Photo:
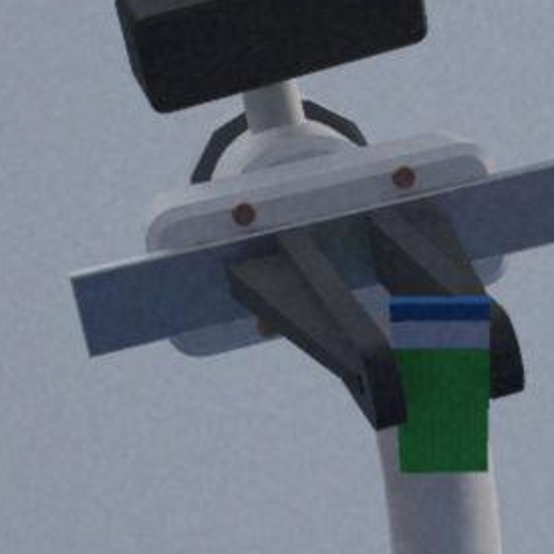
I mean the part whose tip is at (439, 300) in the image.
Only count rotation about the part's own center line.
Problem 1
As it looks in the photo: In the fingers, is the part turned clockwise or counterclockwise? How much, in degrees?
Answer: Clockwise, 17°
